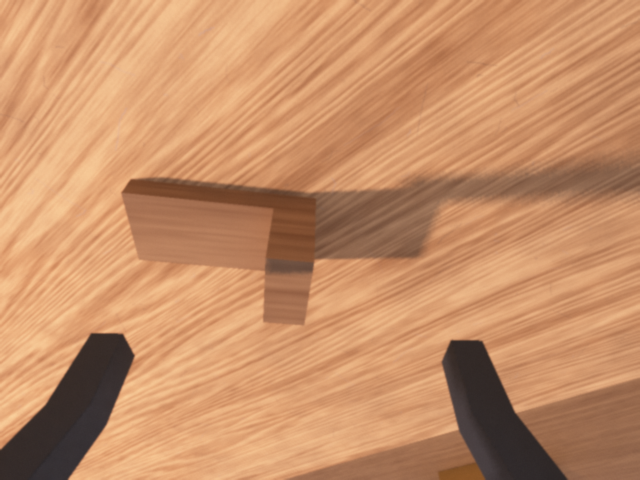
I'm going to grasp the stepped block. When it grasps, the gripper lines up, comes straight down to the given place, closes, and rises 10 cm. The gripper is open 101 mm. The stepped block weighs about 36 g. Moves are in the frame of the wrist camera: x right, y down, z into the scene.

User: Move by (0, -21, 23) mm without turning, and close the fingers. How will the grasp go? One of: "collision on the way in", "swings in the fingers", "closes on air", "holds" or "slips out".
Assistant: closes on air

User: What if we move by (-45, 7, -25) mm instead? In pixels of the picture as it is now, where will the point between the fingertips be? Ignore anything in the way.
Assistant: (103, 401)

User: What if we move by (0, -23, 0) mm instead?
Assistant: (288, 277)

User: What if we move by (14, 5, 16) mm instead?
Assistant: (331, 348)
